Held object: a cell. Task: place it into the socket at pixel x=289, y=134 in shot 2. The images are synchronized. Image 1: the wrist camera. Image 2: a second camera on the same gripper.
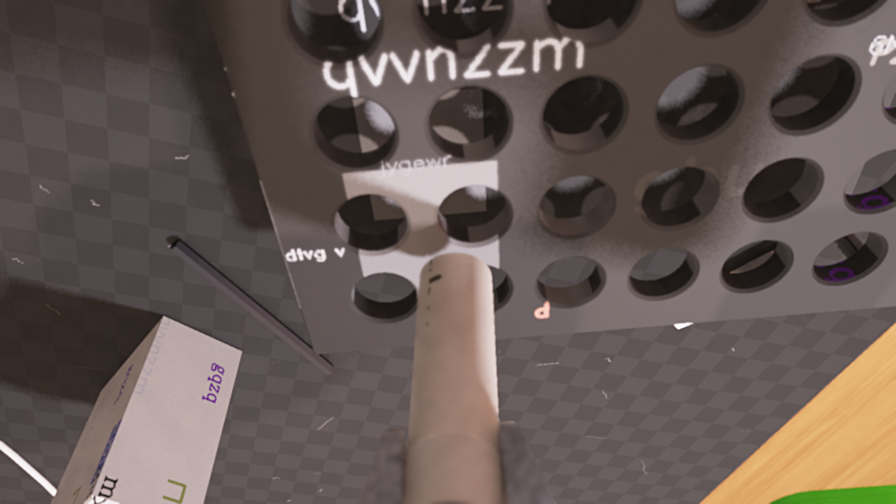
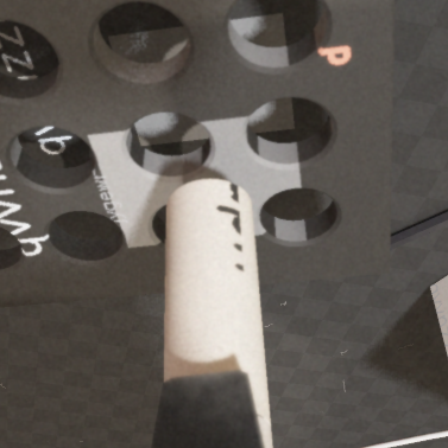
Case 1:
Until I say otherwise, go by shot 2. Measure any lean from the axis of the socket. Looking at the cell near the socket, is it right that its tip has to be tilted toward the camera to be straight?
No
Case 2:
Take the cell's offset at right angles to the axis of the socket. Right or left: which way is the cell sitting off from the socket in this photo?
left
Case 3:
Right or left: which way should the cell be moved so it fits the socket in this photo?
right
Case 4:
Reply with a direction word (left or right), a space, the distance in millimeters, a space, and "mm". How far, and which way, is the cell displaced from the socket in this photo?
left 14.0 mm
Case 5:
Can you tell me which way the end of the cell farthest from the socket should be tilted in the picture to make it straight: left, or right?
Left
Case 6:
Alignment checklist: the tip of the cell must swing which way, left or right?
right
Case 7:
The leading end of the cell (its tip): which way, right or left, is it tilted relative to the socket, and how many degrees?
Left, 2.1°
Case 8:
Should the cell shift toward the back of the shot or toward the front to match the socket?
Toward the front
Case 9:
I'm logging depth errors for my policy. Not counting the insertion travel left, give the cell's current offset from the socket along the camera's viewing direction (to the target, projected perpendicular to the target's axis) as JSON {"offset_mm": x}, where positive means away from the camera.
{"offset_mm": 6.1}
